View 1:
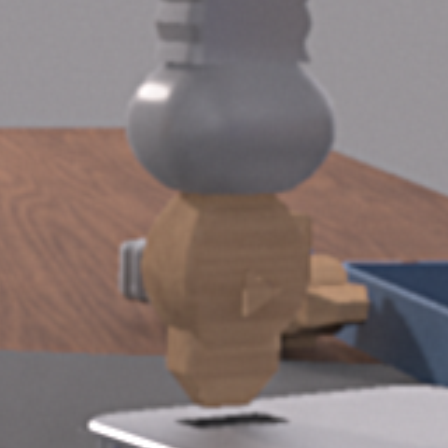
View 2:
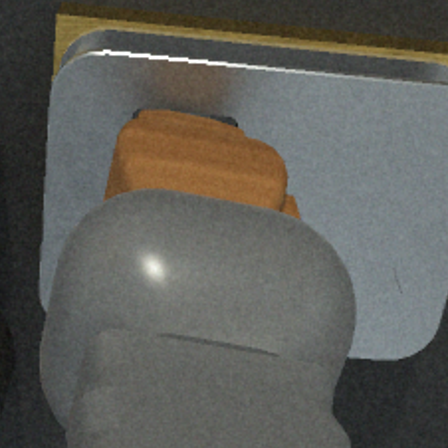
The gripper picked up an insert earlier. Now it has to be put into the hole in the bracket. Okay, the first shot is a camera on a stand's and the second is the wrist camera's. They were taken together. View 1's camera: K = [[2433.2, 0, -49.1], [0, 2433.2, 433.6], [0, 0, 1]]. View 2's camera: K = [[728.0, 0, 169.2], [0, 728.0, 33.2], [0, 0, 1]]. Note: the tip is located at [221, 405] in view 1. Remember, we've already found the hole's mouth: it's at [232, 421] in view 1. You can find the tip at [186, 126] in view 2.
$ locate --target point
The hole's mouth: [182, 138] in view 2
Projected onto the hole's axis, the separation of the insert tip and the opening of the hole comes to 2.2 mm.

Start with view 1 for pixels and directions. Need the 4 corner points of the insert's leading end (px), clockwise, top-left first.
[193, 404], [237, 401], [250, 406], [205, 409]
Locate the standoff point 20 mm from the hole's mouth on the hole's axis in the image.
[236, 308]
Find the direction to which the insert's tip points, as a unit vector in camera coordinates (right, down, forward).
[-0.01, 0.98, 0.20]
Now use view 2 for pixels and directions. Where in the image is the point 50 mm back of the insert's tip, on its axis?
[194, 334]
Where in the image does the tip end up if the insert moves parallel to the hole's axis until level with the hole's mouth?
[185, 120]
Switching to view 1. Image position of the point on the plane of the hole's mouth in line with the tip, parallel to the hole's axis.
[221, 417]
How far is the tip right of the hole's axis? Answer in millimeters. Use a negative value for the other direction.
-2.0
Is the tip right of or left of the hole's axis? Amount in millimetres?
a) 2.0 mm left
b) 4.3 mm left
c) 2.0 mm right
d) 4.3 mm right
a
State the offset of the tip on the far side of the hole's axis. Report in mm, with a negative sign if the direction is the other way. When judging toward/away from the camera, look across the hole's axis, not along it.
3.1
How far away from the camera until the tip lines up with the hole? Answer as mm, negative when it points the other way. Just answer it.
-3.1
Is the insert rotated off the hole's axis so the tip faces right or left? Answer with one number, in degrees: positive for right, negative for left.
0
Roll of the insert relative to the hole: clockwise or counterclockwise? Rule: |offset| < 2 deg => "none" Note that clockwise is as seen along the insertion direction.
Clockwise
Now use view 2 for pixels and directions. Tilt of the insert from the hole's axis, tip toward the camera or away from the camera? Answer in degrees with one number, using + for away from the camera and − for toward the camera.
0
